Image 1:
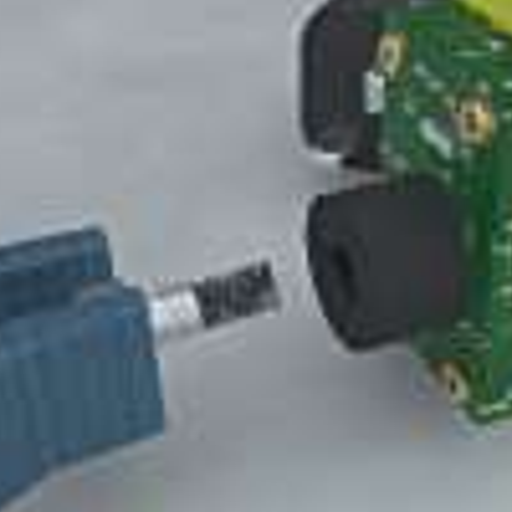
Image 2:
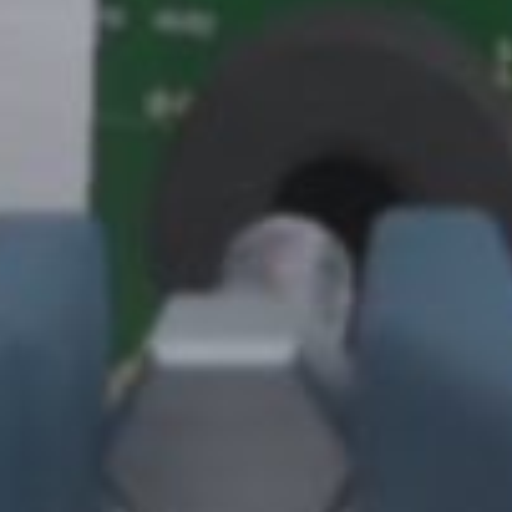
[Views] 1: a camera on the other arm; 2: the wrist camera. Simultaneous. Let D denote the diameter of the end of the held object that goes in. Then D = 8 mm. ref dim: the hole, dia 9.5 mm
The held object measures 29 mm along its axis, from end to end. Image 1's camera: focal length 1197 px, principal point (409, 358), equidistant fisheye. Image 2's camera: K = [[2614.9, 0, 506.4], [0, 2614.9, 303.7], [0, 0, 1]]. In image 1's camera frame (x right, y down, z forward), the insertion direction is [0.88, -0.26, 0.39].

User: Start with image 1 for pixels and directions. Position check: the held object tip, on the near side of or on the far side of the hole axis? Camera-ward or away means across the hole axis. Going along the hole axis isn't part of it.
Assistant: Far side

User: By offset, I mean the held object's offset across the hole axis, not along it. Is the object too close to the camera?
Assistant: No.

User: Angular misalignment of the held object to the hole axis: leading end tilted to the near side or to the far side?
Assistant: Near side

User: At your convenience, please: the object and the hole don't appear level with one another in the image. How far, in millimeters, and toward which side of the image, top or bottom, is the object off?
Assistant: Toward the top, 0.9 mm

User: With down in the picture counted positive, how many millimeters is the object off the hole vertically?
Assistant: -0.9 mm
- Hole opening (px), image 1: (338, 274)
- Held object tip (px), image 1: (272, 284)
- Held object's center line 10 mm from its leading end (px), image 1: (210, 303)
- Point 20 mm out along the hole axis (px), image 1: (214, 306)
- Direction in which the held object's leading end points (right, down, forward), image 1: [0.90, -0.29, 0.34]
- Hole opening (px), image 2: (336, 231)
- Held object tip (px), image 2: (288, 278)
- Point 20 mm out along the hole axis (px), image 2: (314, 321)
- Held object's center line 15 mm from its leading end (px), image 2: (259, 364)
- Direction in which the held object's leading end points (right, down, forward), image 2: [0.03, -0.33, 0.94]
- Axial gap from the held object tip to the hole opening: 9.8 mm
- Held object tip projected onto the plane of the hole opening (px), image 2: (300, 236)
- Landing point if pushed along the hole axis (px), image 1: (331, 269)
